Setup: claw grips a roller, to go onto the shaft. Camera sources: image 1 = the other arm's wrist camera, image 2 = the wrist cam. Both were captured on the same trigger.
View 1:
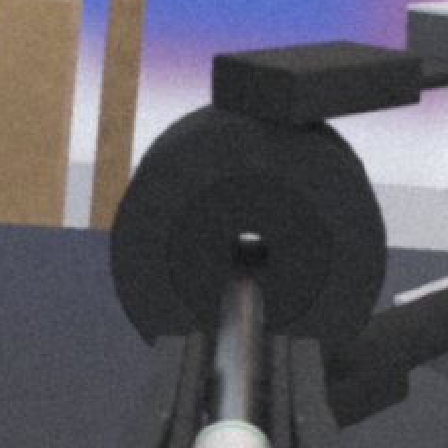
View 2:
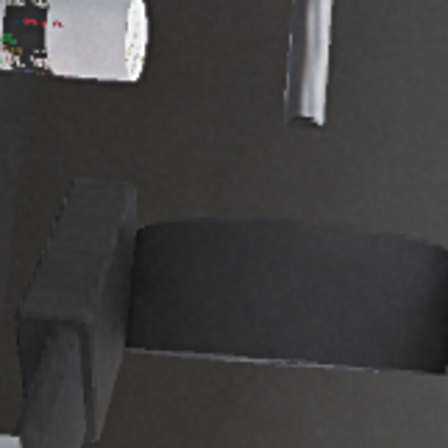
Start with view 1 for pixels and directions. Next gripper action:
It's lined up and straight, so push it straight on.
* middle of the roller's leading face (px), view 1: [248, 254]
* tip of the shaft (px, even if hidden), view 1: [243, 297]
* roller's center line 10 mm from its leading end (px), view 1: [249, 236]
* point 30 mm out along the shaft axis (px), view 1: [247, 237]
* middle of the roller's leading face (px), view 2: [294, 243]
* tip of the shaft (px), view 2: [303, 124]
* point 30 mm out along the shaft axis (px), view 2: [290, 301]
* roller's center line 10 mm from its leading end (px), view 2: [289, 303]
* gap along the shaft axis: 20 mm
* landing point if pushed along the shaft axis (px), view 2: [303, 123]
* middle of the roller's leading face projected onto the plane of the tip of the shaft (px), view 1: [246, 297]
